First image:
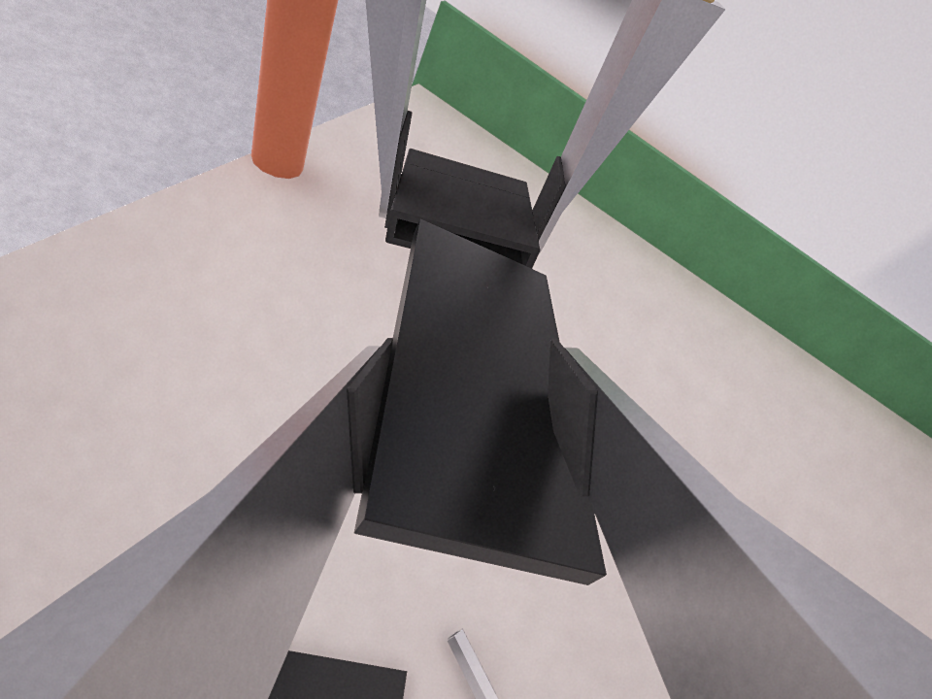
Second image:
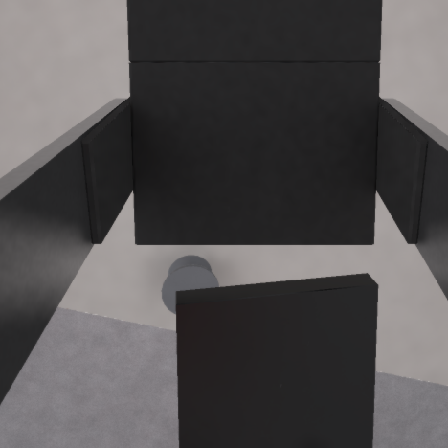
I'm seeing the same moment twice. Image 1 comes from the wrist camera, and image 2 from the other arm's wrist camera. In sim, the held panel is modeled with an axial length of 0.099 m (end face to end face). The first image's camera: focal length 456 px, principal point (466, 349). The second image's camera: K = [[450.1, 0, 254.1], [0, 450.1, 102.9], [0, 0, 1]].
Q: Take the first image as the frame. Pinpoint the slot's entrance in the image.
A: (463, 245)
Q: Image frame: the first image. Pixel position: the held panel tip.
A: (482, 254)
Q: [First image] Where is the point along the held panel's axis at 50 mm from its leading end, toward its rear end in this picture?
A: (484, 359)
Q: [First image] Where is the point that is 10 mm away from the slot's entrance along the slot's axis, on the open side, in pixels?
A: (462, 260)
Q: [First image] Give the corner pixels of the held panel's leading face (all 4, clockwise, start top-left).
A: (420, 218), (546, 274), (537, 287), (413, 233)
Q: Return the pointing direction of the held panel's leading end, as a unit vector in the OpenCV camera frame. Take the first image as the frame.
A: [0.02, -0.68, 0.73]
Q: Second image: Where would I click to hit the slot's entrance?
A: (254, 233)
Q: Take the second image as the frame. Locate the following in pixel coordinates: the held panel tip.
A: (278, 287)
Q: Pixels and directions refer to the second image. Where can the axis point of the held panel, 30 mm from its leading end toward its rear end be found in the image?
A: (277, 406)
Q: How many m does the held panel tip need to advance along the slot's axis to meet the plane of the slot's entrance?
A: 0.011 m
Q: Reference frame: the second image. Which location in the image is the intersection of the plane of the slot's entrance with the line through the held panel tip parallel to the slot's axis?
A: (278, 241)
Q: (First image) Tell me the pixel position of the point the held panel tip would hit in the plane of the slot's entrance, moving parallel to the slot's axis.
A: (481, 237)
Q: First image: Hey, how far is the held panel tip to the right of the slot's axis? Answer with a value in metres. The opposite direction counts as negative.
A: 0.007
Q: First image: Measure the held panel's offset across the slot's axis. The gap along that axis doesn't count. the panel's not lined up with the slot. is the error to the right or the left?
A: to the right
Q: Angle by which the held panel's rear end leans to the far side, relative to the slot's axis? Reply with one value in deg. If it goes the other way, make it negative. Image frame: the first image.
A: 0
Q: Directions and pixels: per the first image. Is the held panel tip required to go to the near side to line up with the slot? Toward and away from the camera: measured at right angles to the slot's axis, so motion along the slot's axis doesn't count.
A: no
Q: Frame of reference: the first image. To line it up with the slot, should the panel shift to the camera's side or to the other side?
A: the other side
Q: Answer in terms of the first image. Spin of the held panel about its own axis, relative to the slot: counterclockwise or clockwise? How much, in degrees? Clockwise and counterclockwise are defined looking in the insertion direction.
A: clockwise, 10°
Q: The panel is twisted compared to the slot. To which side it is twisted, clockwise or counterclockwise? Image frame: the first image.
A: Clockwise
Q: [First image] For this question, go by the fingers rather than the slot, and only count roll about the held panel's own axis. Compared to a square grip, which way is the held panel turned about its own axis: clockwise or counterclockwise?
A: clockwise
